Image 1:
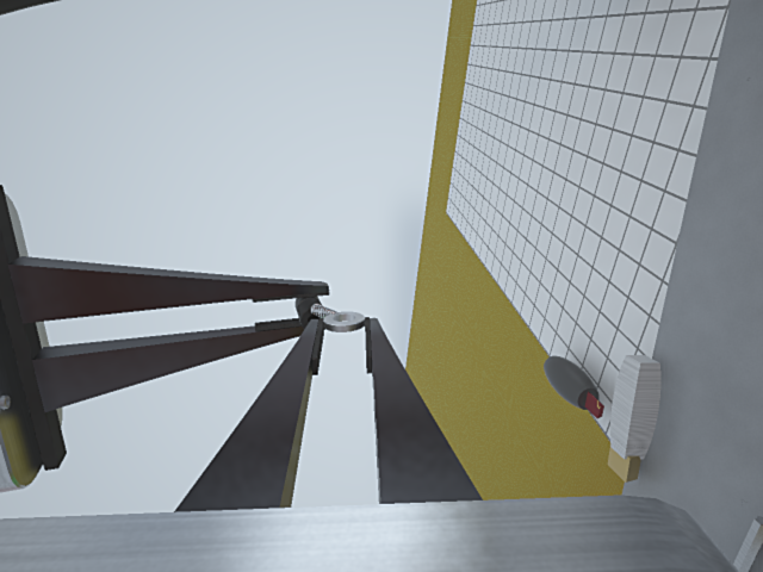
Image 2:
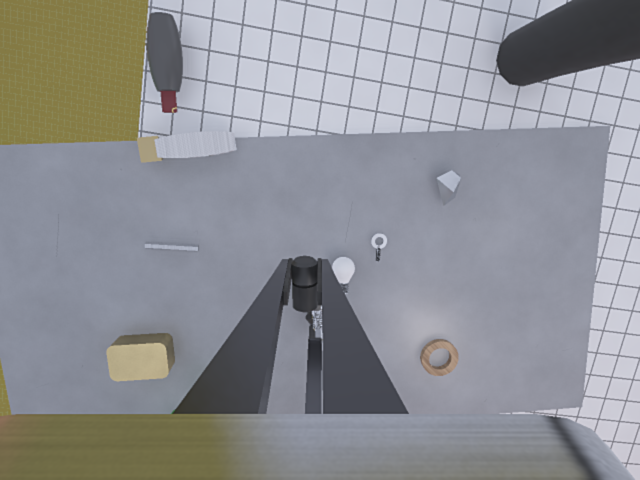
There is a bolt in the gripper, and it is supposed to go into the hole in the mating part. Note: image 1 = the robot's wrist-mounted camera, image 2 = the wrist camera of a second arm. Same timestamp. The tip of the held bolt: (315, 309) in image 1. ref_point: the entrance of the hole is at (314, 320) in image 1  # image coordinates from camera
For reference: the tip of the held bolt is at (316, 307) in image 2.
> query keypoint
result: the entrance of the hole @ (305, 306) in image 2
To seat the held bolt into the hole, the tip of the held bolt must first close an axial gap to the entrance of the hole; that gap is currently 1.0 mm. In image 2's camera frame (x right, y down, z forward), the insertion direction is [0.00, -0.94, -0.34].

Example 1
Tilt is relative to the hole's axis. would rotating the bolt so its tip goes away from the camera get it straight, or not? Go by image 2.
yes
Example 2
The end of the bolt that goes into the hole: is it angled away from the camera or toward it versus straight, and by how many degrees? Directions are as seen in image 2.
Toward the camera, 23°
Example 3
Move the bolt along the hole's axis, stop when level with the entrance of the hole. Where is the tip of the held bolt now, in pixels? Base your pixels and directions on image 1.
(315, 308)
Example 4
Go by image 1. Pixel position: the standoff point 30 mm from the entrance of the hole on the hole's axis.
(325, 348)
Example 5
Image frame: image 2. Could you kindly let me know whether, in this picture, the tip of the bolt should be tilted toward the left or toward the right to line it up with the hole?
The tip should be tilted toward the right.
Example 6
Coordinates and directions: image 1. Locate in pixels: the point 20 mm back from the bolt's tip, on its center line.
(341, 320)
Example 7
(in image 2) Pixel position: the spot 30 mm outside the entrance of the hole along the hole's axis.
(305, 359)
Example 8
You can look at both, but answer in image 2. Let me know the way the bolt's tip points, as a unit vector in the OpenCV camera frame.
[-0.04, -0.73, -0.68]
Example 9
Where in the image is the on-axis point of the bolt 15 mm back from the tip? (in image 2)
(318, 326)
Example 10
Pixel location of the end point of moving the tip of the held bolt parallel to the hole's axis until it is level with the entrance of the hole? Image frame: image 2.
(316, 305)
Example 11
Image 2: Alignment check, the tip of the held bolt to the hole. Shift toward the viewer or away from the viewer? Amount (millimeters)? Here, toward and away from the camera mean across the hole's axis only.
toward, 0.6 mm
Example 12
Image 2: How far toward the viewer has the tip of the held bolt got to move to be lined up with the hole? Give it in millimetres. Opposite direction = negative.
+0.6
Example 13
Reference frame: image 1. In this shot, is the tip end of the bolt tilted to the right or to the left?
It's tilted to the left.
